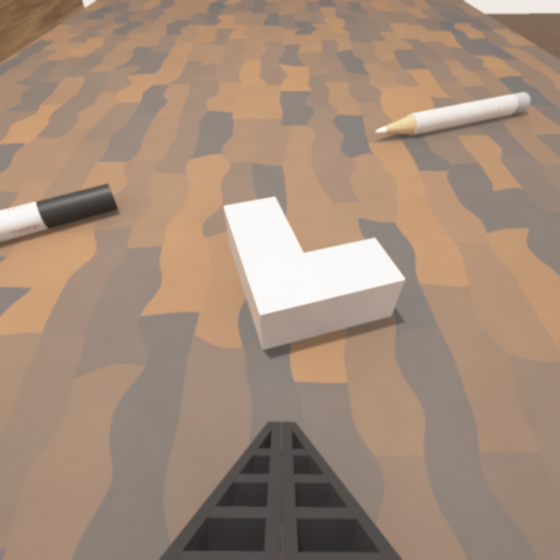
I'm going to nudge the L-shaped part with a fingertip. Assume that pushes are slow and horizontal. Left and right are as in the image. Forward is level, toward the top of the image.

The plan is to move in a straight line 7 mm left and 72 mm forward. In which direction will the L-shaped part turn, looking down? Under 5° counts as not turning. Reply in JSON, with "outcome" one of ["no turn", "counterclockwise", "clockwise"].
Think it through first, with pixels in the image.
The push goes from [281, 428] to [266, 272].
In the image, it goes mostly up.
The center of mass is at [294, 272]. Projected to the push's height, it's at [294, 267].
The push's line passes left of the center of mass.
Pushing up, left of the center of mass, turns it clockwise.
Answer: {"outcome": "clockwise"}
